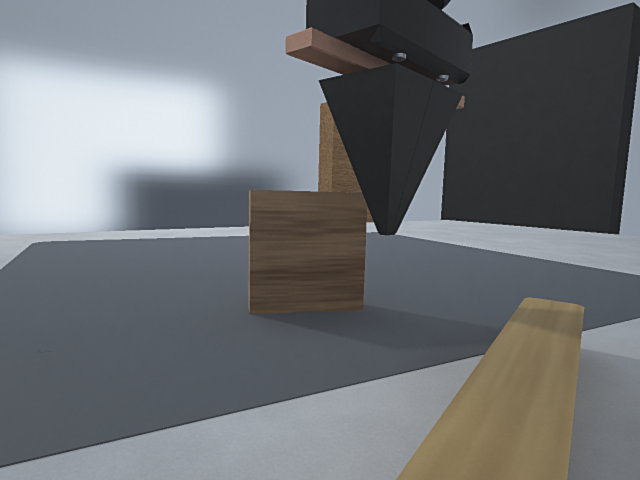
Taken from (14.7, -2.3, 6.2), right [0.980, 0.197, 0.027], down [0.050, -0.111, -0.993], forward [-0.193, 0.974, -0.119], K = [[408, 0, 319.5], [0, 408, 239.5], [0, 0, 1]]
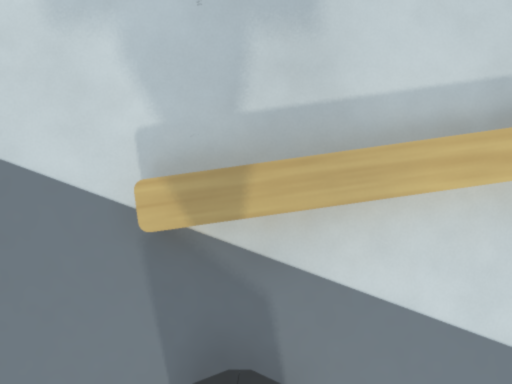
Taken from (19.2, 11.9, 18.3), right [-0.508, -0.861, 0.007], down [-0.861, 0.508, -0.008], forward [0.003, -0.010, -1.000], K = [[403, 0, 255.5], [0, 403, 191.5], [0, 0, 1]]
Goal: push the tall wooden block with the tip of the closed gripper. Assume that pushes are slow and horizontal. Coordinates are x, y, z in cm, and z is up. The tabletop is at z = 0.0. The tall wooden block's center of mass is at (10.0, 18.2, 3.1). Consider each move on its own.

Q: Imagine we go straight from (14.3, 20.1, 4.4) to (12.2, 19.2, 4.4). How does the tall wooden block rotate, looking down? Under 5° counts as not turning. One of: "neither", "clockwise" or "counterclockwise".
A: neither

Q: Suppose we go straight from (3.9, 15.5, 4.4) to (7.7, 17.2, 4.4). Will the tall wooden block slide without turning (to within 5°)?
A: Yes

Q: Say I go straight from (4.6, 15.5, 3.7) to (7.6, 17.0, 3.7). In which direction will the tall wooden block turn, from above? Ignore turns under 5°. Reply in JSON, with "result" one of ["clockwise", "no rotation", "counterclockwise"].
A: {"result": "no rotation"}

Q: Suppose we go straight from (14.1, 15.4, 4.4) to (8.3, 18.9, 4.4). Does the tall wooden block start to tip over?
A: Yes.

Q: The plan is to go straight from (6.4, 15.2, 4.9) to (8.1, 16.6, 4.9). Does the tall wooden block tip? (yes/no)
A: no
